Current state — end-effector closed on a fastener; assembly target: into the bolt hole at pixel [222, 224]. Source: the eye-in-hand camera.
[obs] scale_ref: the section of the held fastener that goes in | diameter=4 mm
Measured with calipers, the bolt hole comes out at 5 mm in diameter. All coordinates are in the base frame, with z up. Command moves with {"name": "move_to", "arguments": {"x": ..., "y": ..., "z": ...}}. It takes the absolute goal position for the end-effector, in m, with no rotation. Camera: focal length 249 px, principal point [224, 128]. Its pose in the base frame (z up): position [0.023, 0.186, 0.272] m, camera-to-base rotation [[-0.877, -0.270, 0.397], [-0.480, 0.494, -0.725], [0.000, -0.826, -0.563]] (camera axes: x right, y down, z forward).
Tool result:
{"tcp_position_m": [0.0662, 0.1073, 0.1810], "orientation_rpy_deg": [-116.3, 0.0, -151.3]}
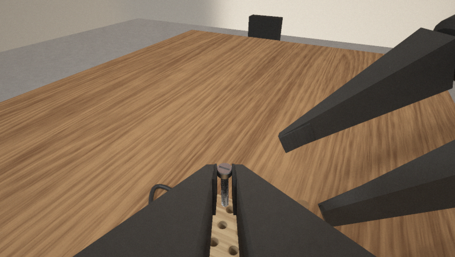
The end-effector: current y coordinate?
0.1073
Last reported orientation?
[-116.3, 0.0, -151.3]
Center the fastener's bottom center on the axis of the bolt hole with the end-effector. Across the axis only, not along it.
{"name": "move_to", "arguments": {"x": 0.0639, "y": 0.1143, "z": 0.1810}}
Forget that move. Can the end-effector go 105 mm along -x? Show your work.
Now at [0.0662, 0.1073, 0.1810]
Move by [-0.1050, 0.0000, 0.0000]
x: 0.0662 - 0.1050 = -0.0388
y: 0.1073 + 0.0000 = 0.1073
z: 0.1810 + 0.0000 = 0.1810
So: {"name": "move_to", "arguments": {"x": -0.0388, "y": 0.1073, "z": 0.1810}}
